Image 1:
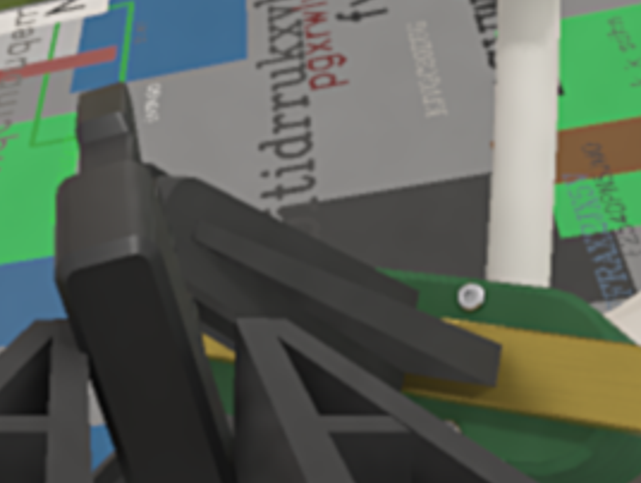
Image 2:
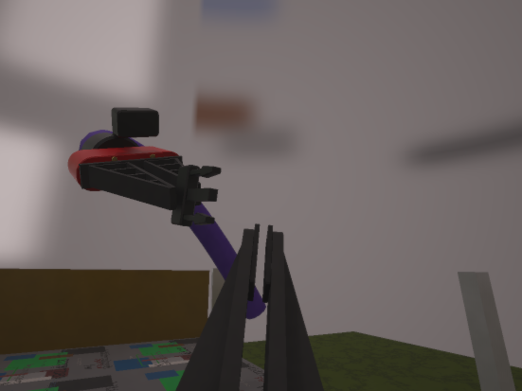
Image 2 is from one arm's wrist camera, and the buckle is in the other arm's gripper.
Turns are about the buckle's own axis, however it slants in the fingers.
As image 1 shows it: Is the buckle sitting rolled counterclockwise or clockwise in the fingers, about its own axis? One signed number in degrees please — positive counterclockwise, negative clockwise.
17
